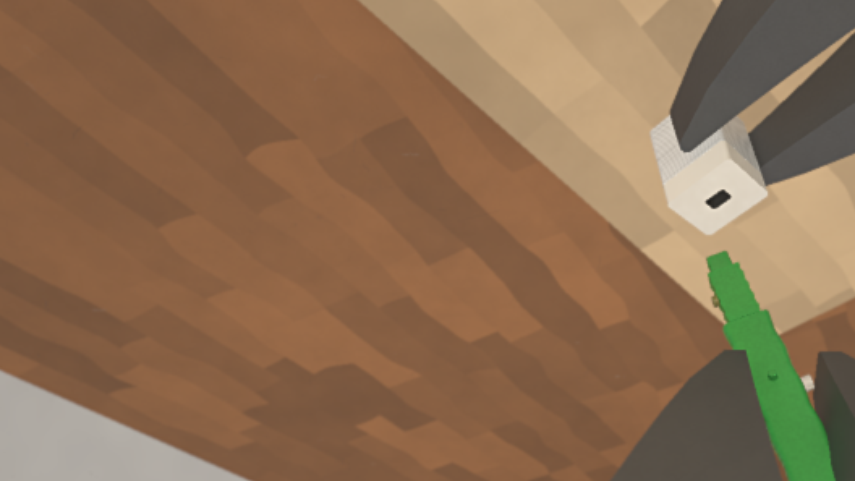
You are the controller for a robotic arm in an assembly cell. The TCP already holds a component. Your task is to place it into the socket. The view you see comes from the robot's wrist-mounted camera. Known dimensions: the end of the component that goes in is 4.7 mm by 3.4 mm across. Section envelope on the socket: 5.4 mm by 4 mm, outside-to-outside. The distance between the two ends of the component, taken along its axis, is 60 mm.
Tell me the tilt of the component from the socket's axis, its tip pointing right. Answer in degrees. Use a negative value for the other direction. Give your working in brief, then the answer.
Tip at (717, 258)
50 mm back along its center line: (806, 455)
If it were straight, that would be at (777, 471)
The difference has a component of 32.2 px right
At about 5.61 px/mm, that's 32.2 / 5.61 = 5.7 mm
Its tail end leans asin(5.7 / 50) = 7° that way, so its tip points left
=> -7

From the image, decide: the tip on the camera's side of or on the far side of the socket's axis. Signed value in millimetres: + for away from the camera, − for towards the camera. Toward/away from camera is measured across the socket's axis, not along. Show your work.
Tip at (717, 258), socket at (718, 199)
Gap along the axis ≈ 23.8 mm
Pushed straight in, it lands at (694, 177)
Its miss has a component of 28.7 px towards the camera
Scale that way ≈ 3.04 px/mm
Offset = 28.7 / 3.04 = 9.4 mm
=> -9.4

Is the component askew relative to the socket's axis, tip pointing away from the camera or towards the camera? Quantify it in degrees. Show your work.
If it were straight, the component would be seen about 52° from end-on
It's seen about 49° from end-on
Its tail end leans 52 - 49 = 3° towards the camera, so its tip points away from the camera
=> 3° away

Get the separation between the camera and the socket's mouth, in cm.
18.8 cm

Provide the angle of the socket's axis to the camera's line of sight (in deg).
48

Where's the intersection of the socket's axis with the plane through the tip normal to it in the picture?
(742, 278)
